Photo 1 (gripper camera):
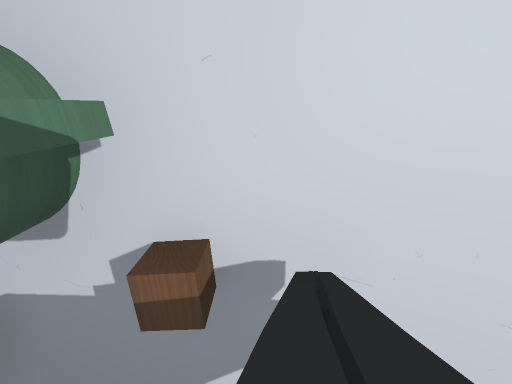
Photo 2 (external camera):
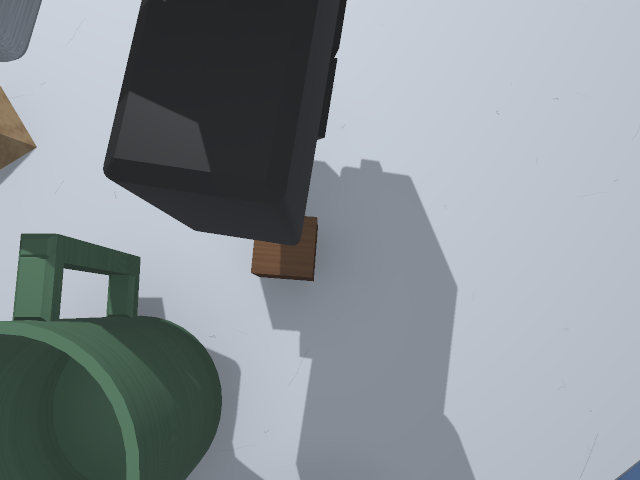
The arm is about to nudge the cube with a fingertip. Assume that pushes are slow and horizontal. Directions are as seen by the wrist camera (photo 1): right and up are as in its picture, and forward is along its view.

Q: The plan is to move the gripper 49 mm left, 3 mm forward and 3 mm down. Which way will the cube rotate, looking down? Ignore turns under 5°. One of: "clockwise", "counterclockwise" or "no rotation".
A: no rotation

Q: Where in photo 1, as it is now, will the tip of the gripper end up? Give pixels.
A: (197, 289)

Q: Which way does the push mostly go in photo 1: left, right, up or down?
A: left

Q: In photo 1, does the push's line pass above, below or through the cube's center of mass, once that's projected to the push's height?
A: Through it
